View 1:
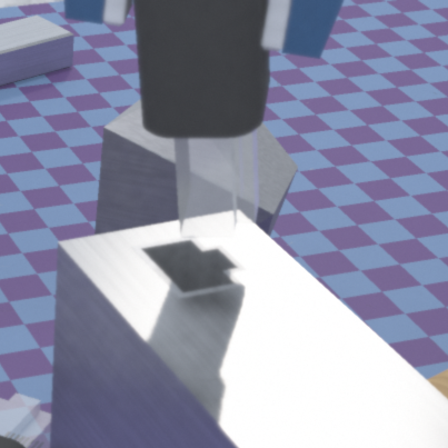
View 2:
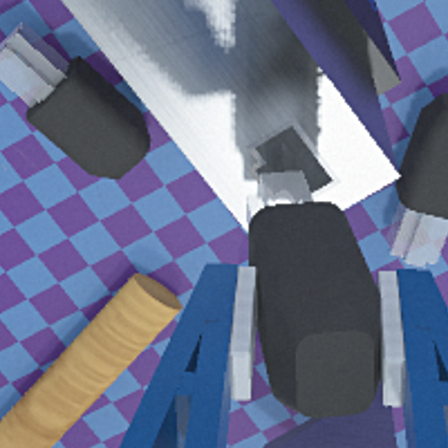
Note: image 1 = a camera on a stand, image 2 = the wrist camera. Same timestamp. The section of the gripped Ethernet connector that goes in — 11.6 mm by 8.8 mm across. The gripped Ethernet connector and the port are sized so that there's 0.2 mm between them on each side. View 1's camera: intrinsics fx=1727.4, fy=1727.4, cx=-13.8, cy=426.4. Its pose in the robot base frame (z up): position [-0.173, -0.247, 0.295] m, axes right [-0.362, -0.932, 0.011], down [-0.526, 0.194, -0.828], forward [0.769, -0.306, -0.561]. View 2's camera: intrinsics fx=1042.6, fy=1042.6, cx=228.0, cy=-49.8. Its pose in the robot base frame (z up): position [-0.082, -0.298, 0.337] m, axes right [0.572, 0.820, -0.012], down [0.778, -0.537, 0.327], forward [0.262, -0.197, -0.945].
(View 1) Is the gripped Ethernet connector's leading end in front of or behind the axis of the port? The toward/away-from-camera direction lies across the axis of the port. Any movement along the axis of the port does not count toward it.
Behind

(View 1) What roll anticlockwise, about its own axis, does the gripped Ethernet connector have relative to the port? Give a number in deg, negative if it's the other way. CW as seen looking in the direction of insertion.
-33

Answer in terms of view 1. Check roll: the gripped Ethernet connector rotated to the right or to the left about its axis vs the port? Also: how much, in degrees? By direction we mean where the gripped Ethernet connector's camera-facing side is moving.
33 degrees left

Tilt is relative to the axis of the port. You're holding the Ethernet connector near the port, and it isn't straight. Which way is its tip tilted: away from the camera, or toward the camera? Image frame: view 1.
away

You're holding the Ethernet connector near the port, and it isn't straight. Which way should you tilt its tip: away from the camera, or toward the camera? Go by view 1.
toward

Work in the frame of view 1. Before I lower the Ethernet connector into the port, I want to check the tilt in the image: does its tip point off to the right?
Yes

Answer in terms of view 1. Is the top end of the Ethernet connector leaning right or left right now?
Left
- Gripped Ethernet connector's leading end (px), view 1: (212, 213)
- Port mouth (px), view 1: (187, 265)
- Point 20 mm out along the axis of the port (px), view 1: (200, 116)
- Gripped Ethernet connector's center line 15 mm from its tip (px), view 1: (207, 105)
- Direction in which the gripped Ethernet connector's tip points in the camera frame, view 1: [0.12, 0.78, 0.61]
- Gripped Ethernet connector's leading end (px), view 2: (281, 205)
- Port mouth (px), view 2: (294, 164)
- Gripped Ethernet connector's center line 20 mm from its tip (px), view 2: (303, 275)
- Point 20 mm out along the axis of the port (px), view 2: (301, 238)
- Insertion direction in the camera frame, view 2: [0.01, -0.33, 0.94]
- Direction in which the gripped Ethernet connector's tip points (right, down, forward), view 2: [-0.10, -0.24, 0.97]
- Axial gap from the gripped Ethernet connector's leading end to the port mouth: 5.5 mm
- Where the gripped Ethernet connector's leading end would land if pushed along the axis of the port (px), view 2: (280, 186)
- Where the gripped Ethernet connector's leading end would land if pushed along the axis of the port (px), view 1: (208, 252)

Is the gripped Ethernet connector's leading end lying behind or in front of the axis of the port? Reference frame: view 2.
Behind
